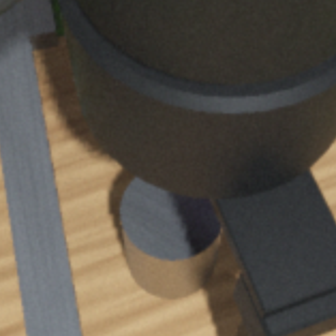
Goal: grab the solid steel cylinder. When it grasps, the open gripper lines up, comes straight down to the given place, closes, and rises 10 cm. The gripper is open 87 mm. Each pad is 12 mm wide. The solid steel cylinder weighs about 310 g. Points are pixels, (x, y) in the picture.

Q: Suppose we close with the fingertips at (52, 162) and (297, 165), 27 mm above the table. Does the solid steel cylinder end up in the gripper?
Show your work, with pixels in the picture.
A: Way in: clear.
Between the pads: nothing. They close 2 mm to the side of it.
Answer: No
